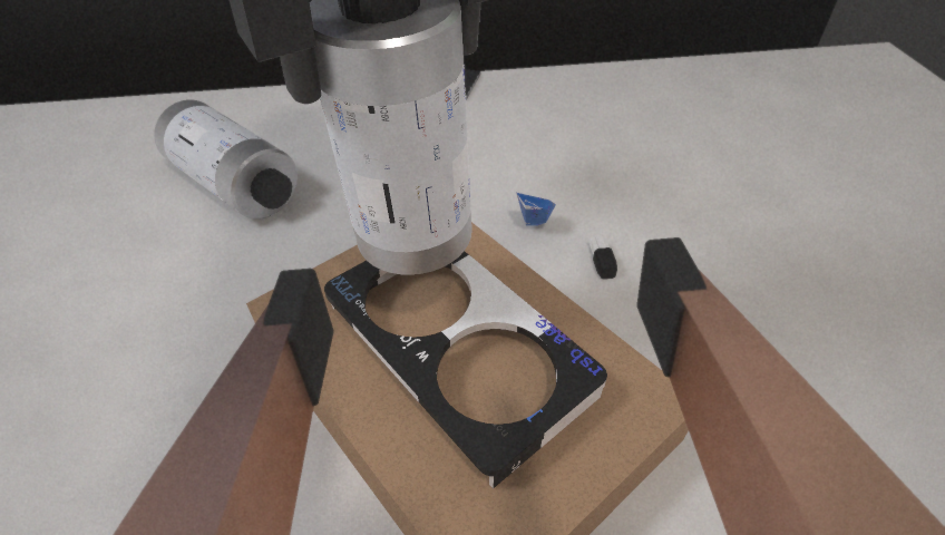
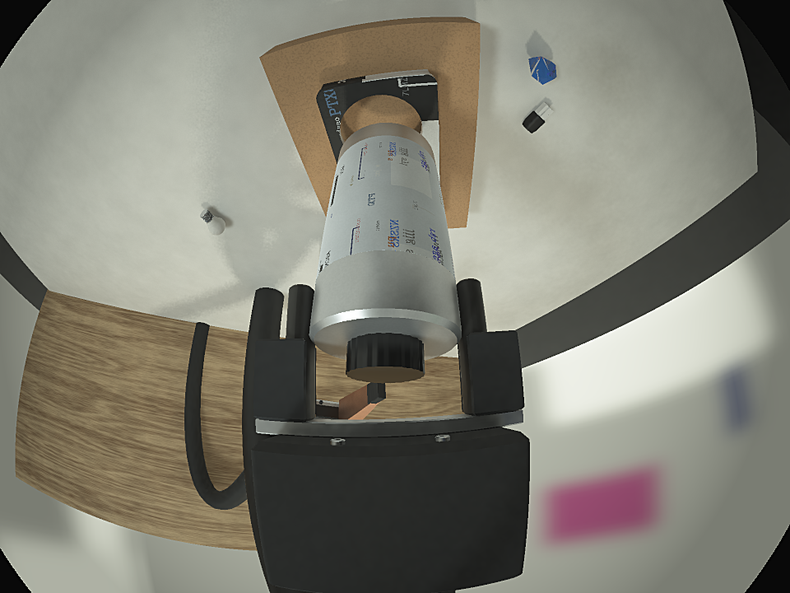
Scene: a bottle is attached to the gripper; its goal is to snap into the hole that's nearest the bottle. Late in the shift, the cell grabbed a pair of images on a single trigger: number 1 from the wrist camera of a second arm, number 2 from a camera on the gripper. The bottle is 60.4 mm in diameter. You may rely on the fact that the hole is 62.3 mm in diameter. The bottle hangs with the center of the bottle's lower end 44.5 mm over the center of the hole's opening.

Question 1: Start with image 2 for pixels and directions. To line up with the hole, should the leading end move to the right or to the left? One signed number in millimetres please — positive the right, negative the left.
-2.7
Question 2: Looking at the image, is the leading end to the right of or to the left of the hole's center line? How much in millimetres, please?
Right, 2.7 mm
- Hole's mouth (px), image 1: (417, 293)
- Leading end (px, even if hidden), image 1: (414, 234)
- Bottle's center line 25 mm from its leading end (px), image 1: (409, 198)
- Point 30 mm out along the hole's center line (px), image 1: (413, 257)
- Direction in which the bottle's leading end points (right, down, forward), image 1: [0.04, 0.68, 0.73]
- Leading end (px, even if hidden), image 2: (386, 162)
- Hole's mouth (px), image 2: (381, 131)
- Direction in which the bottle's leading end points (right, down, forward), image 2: [0.00, -0.90, 0.44]
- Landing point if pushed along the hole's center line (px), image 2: (384, 130)
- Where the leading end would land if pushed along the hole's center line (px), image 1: (421, 291)
